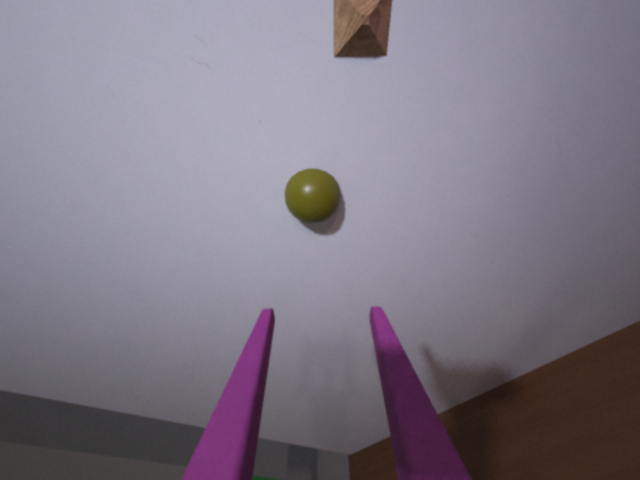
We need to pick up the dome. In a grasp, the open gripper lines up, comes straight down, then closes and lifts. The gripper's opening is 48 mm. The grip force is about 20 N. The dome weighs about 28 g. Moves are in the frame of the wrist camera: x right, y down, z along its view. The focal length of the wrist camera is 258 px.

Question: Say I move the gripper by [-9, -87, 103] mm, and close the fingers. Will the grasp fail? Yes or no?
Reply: Yes

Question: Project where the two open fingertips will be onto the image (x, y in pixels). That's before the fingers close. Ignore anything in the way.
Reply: [284, 184] and [337, 183]

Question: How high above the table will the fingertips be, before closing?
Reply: 17 mm

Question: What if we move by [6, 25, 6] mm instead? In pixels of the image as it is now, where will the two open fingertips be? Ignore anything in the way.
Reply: [288, 358] and [379, 357]

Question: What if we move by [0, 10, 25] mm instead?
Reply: [281, 318] and [361, 317]
